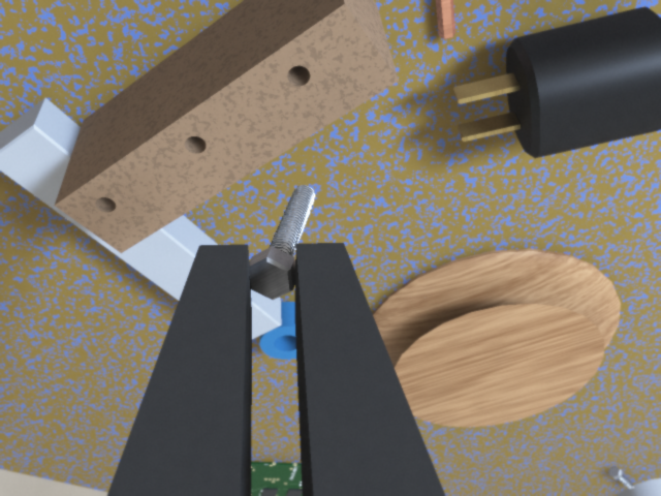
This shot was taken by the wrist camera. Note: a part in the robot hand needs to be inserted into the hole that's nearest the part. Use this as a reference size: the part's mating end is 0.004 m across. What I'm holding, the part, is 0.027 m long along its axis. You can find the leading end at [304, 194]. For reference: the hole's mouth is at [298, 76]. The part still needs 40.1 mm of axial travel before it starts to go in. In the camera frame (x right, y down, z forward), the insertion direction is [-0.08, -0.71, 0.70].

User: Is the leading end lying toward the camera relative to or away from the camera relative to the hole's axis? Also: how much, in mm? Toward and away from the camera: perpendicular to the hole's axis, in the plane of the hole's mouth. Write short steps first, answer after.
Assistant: Leading end at [304, 194], hole at [298, 76]
Gap along the axis ≈ 40.1 mm
Pushed straight in, it lands at [295, 74]
Its miss has a component of 1.9 px toward the camera
Scale that way ≈ 4.13 px/mm
Offset = 1.9 / 4.13 = 0.5 mm
So: toward, 0.5 mm
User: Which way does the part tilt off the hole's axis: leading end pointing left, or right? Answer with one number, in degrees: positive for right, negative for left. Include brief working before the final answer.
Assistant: Leading end at [304, 194]
20 mm back along its center line: [279, 255]
If it were straight, that would be at [310, 280]
The difference has a component of 28.4 px left
At about 6.7 px/mm, that's 28.4 / 6.7 = 4.2 mm
Its rear end leans asin(4.2 / 20) = 12° that way, so its leading end points right
So: 12
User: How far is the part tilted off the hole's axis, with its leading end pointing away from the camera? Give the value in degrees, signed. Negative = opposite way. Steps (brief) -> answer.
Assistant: Leading end at [304, 194]
20 mm back along its center line: [279, 255]
If it were straight, that would be at [310, 280]
The difference has a component of 22.4 px toward the camera
At about 4.59 px/mm, that's 22.4 / 4.59 = 4.9 mm
Its rear end leans asin(4.9 / 20) = 14° that way, so its leading end points away from the camera
So: 14
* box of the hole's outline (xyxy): [287, 65, 310, 86]
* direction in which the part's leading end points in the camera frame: [0.15, -0.51, 0.85]
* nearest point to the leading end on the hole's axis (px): [308, 196]
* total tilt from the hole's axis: 19 deg
